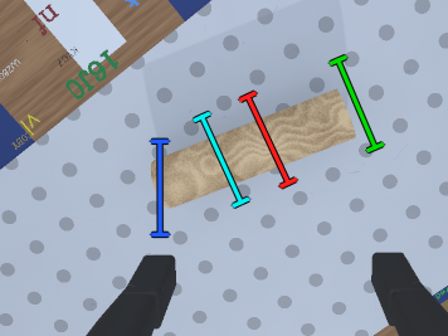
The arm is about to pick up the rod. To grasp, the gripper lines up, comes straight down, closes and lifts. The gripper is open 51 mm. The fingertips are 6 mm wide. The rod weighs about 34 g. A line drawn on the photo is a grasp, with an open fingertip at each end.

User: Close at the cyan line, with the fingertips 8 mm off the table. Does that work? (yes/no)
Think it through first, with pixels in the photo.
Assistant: Open fingertips: (201, 116) and (241, 202)
Way in: clear.
The fingers overlap it by 19 mm from their tips.
Width at the pads: 26 mm
Once gripped, the pads press on it head-on.
Weight: about 34 g
Center of mass: (253, 149), 19 mm horizontally from the middle of where it's gripped
The pads can hold that.
Answer: yes
